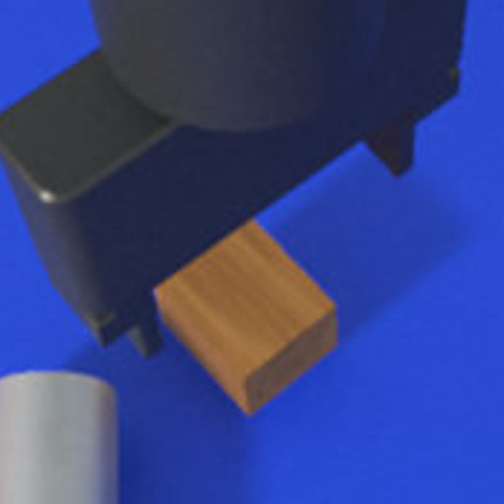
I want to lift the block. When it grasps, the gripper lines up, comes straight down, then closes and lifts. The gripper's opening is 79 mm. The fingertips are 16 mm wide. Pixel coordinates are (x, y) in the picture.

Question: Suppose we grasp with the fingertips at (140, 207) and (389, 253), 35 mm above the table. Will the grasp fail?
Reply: Yes.
